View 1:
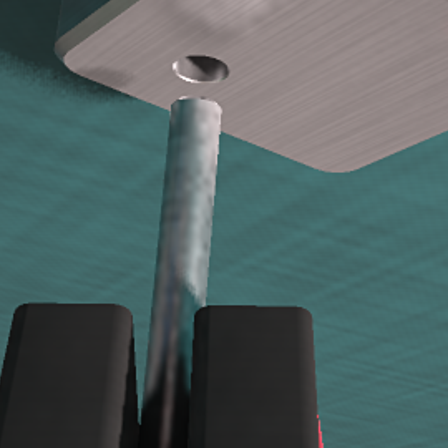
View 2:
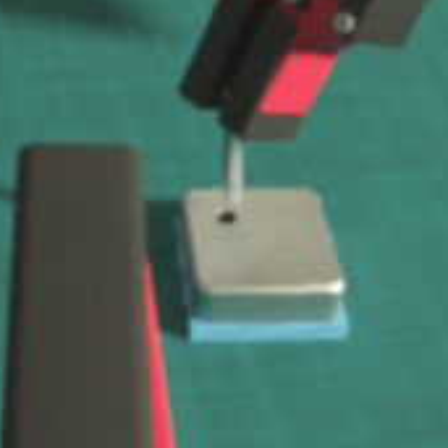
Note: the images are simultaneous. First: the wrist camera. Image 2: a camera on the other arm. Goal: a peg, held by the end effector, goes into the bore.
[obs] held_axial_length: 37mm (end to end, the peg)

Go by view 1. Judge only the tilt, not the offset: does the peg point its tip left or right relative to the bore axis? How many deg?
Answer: 0 degrees
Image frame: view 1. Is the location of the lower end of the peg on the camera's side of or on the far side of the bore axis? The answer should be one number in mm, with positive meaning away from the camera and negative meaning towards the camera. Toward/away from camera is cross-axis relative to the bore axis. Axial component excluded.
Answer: -2.0
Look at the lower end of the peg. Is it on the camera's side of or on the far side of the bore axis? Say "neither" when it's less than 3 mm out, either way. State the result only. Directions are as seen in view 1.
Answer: neither
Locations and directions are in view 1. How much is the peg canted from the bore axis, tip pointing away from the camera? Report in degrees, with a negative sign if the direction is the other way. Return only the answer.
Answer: -6
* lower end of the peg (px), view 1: (196, 103)
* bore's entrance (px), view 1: (201, 69)
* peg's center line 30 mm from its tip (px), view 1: (167, 427)
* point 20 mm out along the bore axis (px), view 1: (182, 262)
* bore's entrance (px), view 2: (226, 216)
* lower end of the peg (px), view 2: (232, 199)
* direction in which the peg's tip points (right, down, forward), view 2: [0.06, 0.85, 0.52]
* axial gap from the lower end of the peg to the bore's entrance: 4.7 mm
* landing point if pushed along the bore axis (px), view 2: (231, 213)
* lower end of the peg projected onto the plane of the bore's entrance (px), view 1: (200, 59)
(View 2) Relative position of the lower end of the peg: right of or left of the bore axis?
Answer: right
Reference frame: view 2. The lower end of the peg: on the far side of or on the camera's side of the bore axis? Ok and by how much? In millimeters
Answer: far side, 1.4 mm
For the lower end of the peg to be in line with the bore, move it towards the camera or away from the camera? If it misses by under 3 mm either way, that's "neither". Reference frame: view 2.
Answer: neither
